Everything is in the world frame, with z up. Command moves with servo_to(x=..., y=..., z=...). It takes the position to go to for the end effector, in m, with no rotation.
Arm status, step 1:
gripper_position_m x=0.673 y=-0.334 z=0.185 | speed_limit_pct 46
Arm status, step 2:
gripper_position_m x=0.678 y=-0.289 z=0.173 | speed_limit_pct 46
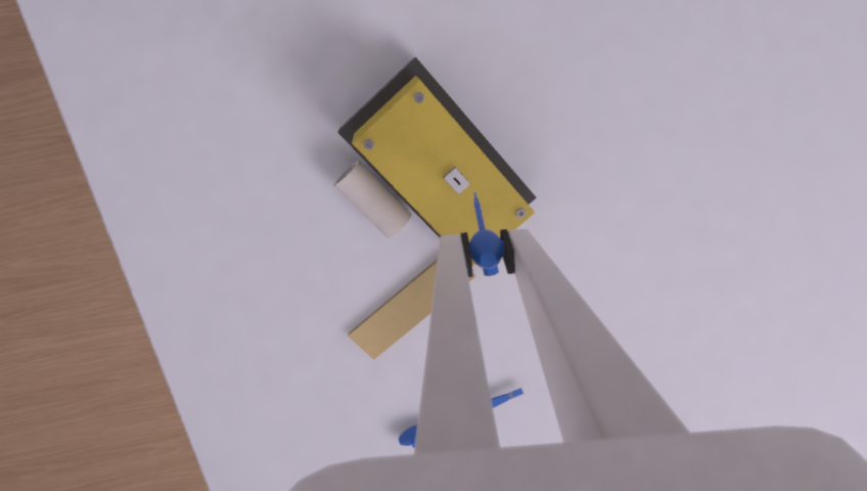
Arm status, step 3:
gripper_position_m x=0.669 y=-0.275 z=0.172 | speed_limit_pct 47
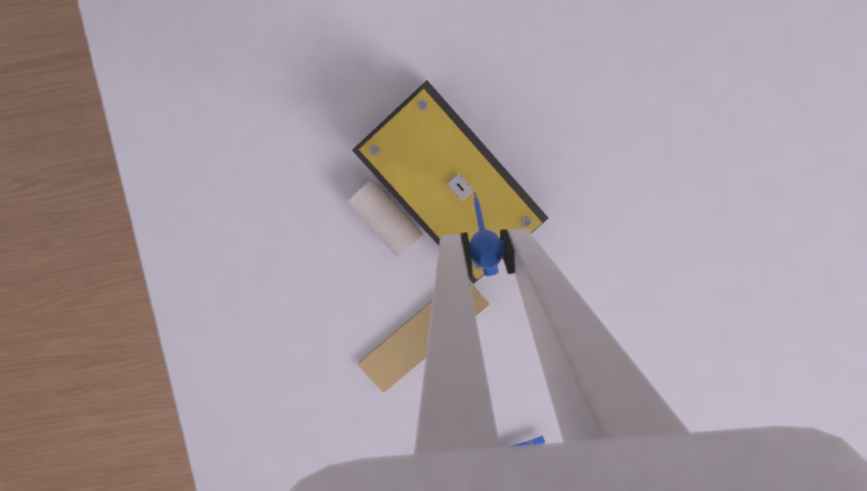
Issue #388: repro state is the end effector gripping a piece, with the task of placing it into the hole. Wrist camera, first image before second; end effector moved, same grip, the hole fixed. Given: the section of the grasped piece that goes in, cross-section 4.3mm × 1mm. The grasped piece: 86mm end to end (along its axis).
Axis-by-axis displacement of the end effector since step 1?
x=-0.004 y=0.059 z=-0.013
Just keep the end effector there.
servo_to(x=0.669, y=-0.275, z=0.172)
